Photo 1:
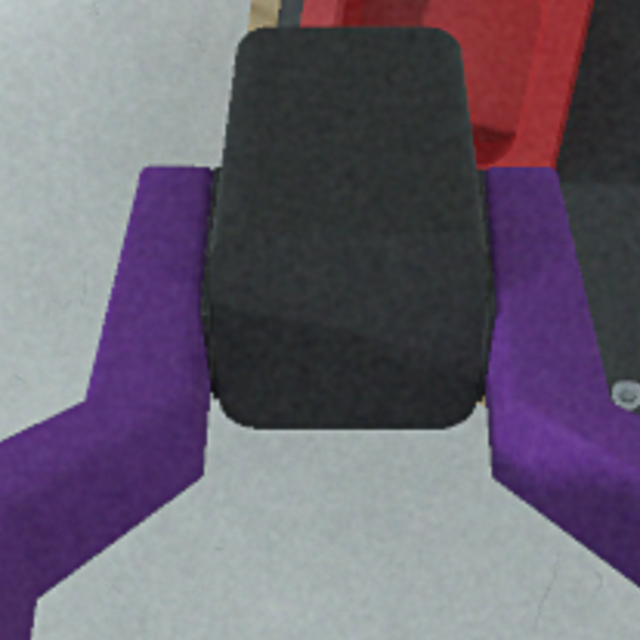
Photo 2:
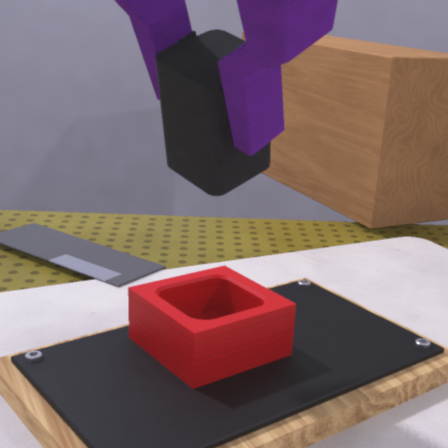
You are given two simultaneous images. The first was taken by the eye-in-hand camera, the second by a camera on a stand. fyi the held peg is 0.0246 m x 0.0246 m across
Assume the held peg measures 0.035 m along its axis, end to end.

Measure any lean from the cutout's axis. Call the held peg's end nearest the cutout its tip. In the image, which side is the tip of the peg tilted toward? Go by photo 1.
Left
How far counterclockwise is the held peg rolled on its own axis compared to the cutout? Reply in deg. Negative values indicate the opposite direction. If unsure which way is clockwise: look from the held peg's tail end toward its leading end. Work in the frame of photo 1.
+7
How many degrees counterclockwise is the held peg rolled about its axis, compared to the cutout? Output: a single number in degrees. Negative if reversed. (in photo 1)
+7
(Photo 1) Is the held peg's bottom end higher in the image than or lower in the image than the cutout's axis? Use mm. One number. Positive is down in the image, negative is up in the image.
-2.3
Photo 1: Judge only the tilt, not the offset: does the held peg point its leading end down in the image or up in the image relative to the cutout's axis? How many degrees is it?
Up, 19°
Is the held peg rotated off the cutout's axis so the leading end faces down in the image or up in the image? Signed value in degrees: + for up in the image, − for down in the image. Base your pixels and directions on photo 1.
+19
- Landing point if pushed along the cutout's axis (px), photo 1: (424, 45)
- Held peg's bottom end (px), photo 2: (218, 163)
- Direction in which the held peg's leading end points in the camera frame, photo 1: [0.00, -0.62, 0.78]
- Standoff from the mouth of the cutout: 43.3 mm
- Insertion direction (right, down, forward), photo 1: [0.25, -0.32, 0.91]
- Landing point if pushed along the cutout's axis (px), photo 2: (214, 292)
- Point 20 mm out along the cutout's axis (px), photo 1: (401, 94)
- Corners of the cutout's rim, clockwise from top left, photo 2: (152, 289), (221, 273), (271, 301), (199, 321)
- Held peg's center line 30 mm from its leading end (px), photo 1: (348, 301)
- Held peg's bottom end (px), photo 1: (348, 122)
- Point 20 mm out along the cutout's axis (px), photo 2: (213, 237)
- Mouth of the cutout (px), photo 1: (430, 61)
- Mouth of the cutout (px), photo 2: (211, 295)
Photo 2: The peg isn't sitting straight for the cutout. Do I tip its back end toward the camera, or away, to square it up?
Away
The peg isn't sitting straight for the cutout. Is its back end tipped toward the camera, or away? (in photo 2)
Toward
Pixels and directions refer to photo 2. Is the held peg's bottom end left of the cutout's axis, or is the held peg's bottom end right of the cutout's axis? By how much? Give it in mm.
Right, 0.9 mm
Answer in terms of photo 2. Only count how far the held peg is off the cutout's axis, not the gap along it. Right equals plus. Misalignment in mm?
0.9 mm
